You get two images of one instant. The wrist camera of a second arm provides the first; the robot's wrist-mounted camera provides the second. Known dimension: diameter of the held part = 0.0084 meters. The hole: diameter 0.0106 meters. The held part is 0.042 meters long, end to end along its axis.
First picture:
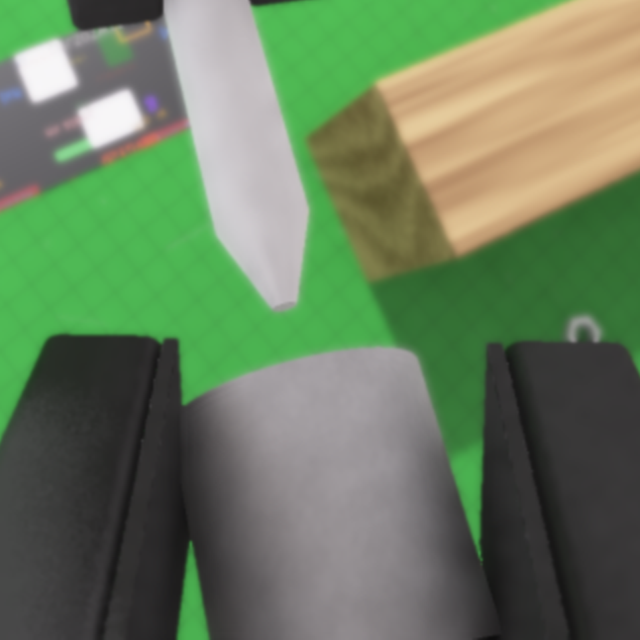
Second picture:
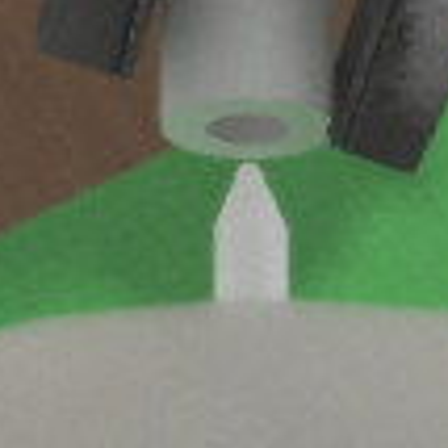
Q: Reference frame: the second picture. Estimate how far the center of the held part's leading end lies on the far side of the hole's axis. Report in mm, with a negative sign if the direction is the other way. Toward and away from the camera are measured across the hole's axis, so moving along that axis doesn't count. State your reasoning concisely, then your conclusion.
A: The second picture: tip at [248, 166], hole at [248, 130]
The first picture: tip at [284, 307], hole at [295, 395]
Let g be the gap along the axis, d the offset away from the second picture's camera, and s the offset to the right in the second picture
s ≈ 0.0 mm
In the second picture it looks 4.1 mm out along the axis: 0.94 g + 0.35 d = 4.1
In the first picture it looks 6.7 mm out along the axis: 0.97 g - 0.23 d + 0.05 s = 6.7
Solving: g = 5.9 mm, d = -4.2 mm
Answer: -4.2
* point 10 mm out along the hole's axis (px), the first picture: [266, 277]
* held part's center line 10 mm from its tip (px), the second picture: [250, 249]
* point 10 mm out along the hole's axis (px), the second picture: [249, 209]
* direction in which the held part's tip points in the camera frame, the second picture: [-0.03, -0.99, 0.10]
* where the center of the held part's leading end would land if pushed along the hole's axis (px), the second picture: [248, 117]
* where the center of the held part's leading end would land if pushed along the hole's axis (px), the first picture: [303, 380]
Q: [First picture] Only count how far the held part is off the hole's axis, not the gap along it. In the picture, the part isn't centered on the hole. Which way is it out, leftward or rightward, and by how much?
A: Rightward, 0.9 mm
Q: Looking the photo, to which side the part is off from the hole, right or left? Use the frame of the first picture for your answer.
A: Right
